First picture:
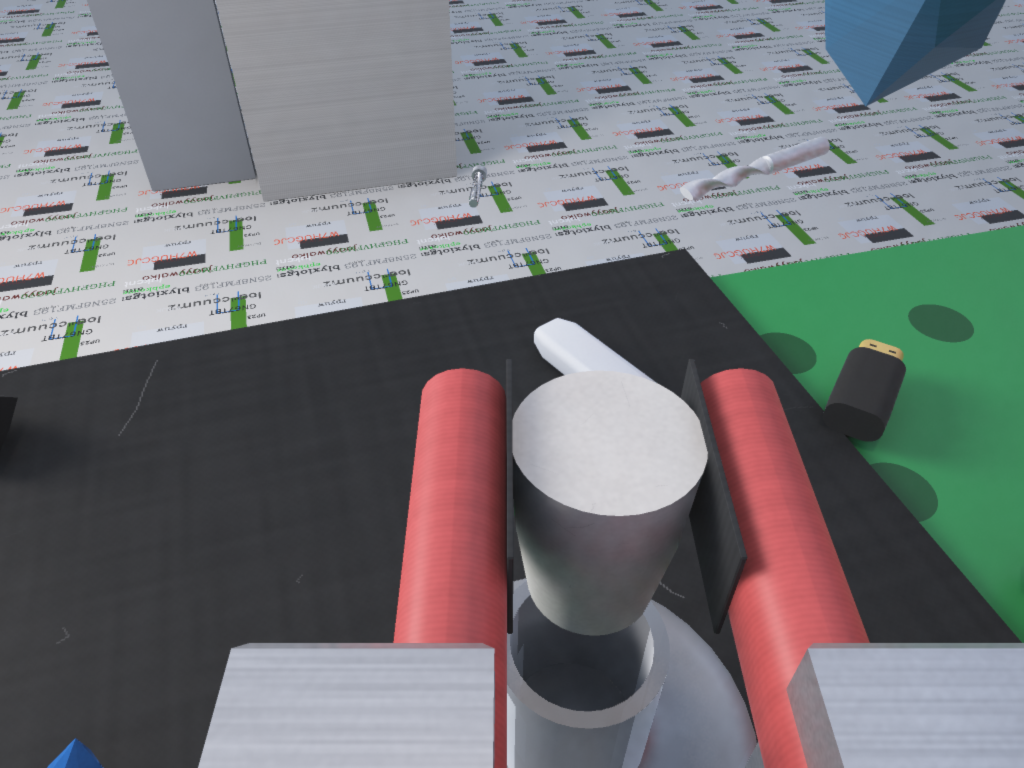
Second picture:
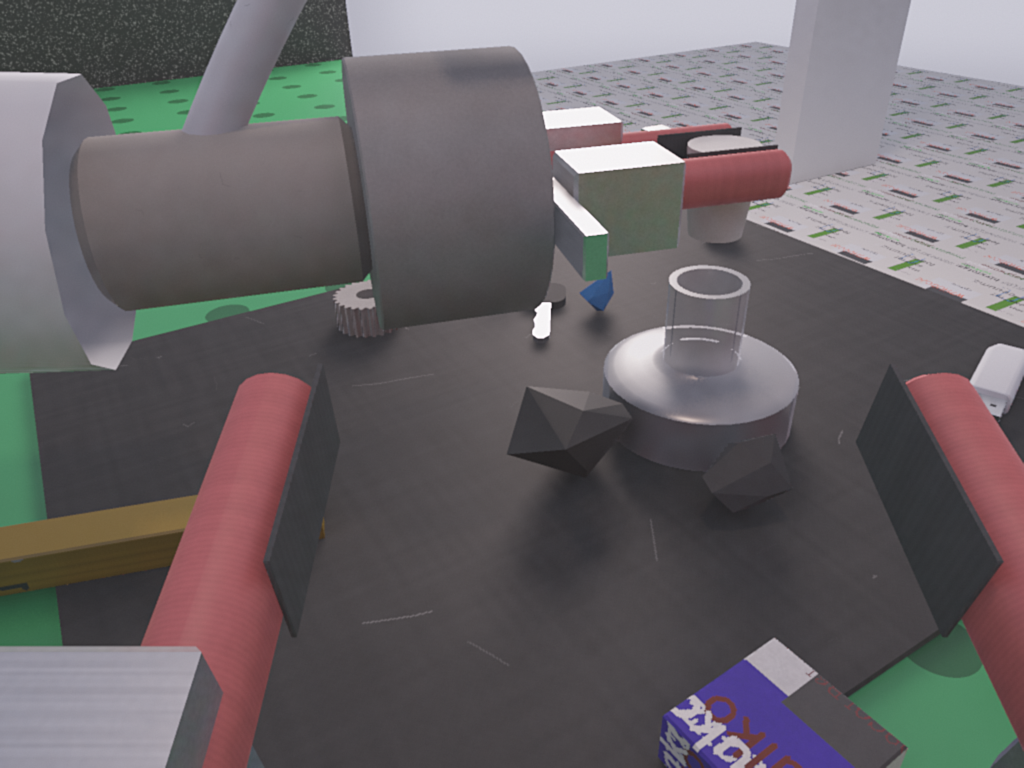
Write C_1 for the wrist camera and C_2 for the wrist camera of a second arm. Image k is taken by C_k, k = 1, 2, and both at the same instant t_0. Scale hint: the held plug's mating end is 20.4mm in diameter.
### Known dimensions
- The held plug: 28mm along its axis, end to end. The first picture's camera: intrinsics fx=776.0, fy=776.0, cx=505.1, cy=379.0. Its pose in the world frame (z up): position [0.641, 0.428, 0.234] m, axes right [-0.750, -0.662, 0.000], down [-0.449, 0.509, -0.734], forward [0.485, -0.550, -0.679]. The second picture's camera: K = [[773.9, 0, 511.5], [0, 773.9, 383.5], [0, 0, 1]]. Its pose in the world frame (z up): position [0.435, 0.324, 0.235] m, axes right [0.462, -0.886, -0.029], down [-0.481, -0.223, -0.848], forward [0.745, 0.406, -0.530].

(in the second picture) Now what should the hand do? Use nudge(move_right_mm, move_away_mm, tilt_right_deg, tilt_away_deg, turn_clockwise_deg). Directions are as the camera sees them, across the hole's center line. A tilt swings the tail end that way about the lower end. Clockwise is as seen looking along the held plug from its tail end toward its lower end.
nudge(0.1, 0.0, 0, 0, 0)
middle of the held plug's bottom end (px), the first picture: (589, 578)
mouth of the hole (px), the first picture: (581, 640)
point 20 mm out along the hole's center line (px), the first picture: (591, 563)
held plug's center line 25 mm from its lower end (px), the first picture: (605, 453)
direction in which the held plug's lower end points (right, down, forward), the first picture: [0.00, 0.73, 0.68]
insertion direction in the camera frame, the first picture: [0.00, 0.73, 0.68]
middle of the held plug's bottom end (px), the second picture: (714, 233)
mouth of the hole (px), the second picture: (709, 281)
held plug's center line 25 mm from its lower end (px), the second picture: (723, 154)
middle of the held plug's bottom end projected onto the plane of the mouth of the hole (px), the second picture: (709, 281)
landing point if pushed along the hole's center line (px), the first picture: (581, 640)
